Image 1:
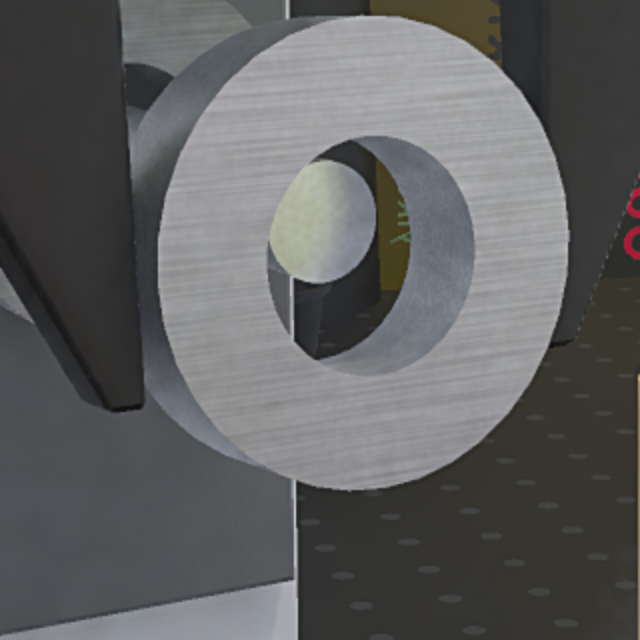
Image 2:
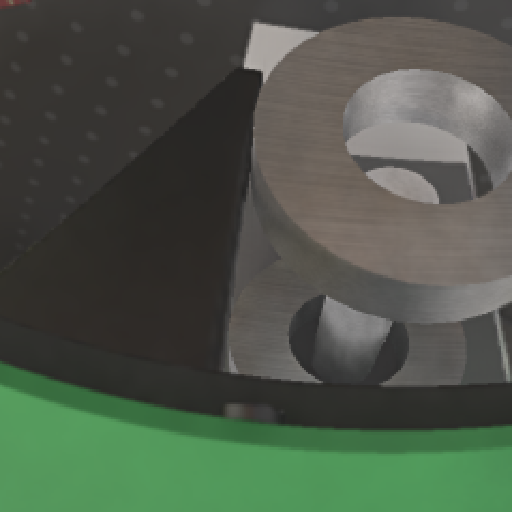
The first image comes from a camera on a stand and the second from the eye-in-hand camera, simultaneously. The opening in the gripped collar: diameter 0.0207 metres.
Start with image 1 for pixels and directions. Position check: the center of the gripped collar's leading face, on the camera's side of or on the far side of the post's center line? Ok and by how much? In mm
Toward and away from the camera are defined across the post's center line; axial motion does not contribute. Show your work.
Image 1: leading end at [312, 246], post at [322, 222]
Image 2: leading end at [413, 181], post at [396, 199]
Let g be the gap along the axis, d the offset away from image 1's camera, and s the offset downward in image 1
s ≈ 2.4 mm
In image 1 it looks -0.2 mm out along the axis: 0.5 g + 0.87 d - 0.01 s = -0.2
In image 2 it looks 2.9 mm out along the axis: 0.62 g + 0.08 d + 0.78 s = 2.9
Solving: g = 1.8 mm, d = -1.2 mm
=> 1.2 mm to the camera's side
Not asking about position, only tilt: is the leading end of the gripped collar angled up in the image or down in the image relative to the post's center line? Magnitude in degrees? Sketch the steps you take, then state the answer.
Leading end at [312, 246]
10 mm back along its center line: [367, 255]
If it were straight, that would be at [366, 265]
The difference has a component of 9.5 px up in the image
At about 11.59 px/mm, that's 9.5 / 11.59 = 0.8 mm
Its rear end leans asin(0.8 / 10) = 5° that way, so its leading end points down in the image
=> 5° down
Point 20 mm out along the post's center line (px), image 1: [435, 259]
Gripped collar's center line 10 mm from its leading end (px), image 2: [429, 136]
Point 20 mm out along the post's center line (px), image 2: [429, 92]
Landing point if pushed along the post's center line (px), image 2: [410, 190]
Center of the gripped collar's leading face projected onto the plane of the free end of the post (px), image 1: [303, 243]
